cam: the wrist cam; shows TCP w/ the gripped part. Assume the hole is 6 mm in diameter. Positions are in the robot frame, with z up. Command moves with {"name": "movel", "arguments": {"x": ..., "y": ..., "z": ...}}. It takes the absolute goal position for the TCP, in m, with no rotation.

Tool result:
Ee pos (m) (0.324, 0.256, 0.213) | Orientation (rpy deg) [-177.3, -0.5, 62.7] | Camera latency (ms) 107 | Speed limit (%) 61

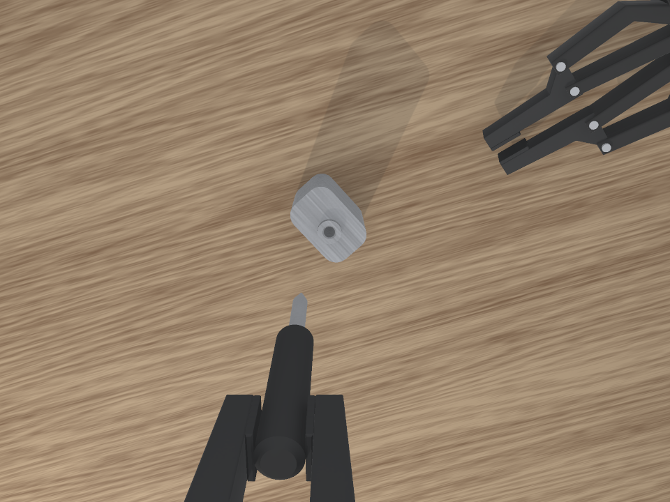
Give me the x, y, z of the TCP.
(0.324, 0.256, 0.213)
